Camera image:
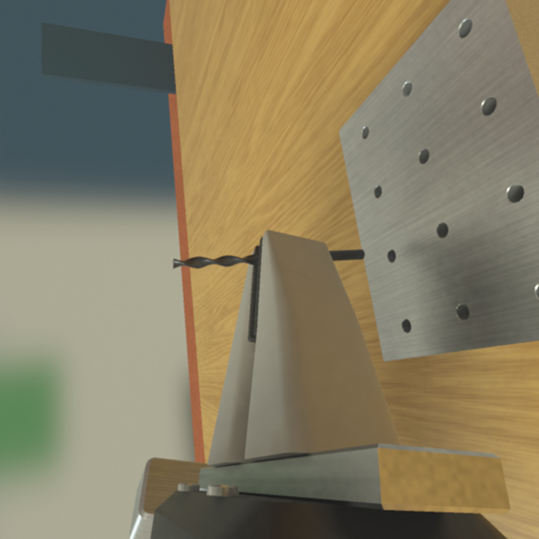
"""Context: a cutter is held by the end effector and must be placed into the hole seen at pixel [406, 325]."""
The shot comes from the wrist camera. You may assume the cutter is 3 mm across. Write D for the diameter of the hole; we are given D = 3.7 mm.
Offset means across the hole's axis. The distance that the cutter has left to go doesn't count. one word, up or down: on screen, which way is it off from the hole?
up
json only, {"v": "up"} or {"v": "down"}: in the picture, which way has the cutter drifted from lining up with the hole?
{"v": "up"}
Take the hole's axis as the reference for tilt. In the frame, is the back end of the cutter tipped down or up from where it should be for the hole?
down
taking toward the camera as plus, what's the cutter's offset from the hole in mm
-7 mm
